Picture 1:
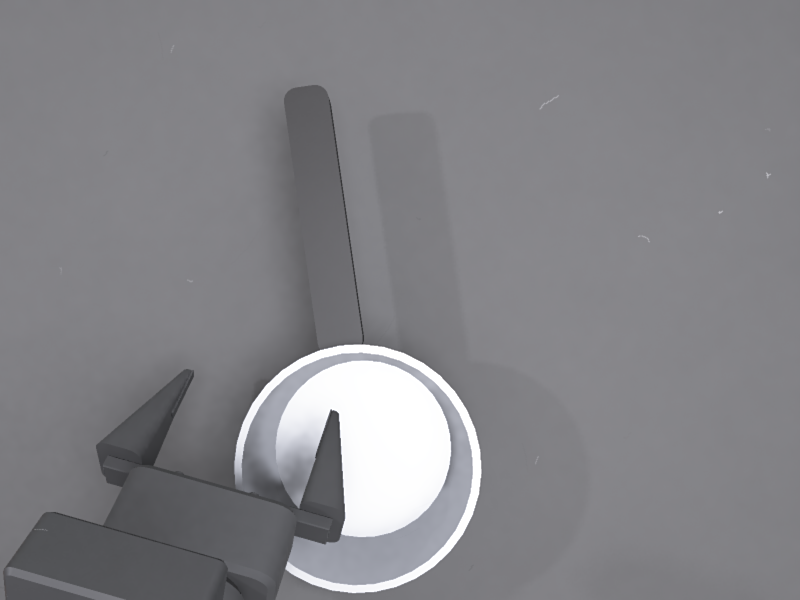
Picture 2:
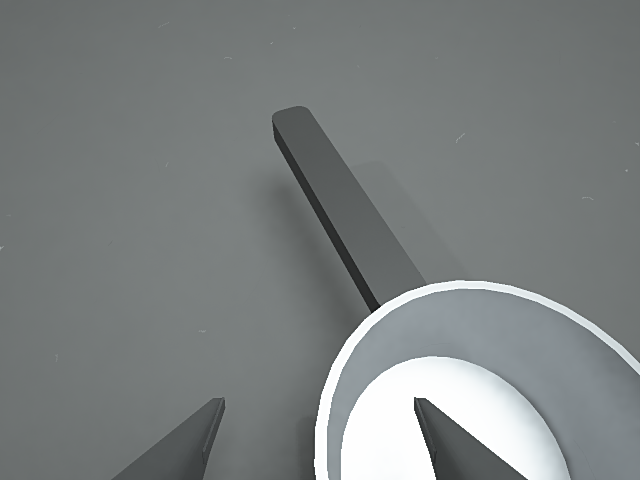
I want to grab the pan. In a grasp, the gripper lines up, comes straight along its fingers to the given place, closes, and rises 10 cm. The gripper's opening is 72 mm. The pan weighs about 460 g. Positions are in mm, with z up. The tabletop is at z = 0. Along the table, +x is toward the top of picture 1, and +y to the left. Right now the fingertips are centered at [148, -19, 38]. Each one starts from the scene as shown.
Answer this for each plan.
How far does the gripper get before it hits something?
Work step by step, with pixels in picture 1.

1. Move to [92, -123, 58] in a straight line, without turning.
Path of the gripper's tip: [261, 392] to [469, 513]
Height above the table: 38 mm to 58 mm
After 37 mm, a finger hits the pan at [237, 449].
Answer: About 37 mm

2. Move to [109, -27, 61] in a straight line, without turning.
Path of the gripper's tip: [261, 392] to [268, 479]
Height above the table: 38 mm to 61 mm
Nothing is in the way.
Answer: All the way

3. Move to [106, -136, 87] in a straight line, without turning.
Path of the gripper's tip: [261, 392] to [504, 498]
Height above the table: 38 mm to 87 mm
After 39 mm, a finger hits the pan at [244, 422].
Answer: About 39 mm
